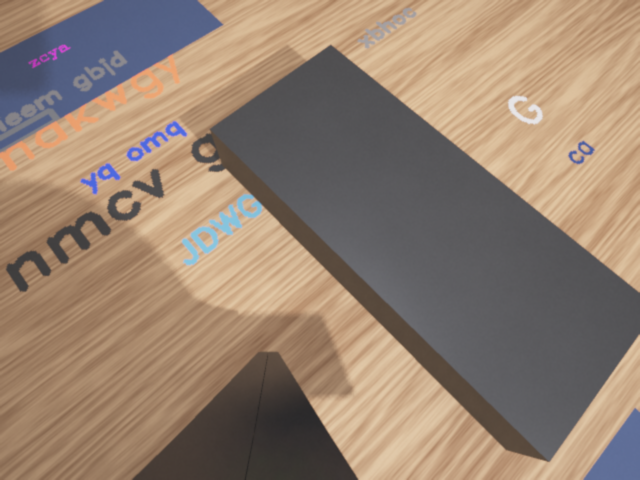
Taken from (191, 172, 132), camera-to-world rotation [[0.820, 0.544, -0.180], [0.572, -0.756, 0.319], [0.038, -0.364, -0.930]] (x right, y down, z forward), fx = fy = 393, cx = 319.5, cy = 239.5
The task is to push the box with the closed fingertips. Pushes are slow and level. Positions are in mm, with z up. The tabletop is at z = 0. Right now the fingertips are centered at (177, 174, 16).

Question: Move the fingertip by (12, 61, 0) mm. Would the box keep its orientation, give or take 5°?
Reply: Yes.

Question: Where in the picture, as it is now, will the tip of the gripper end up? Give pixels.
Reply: (412, 220)
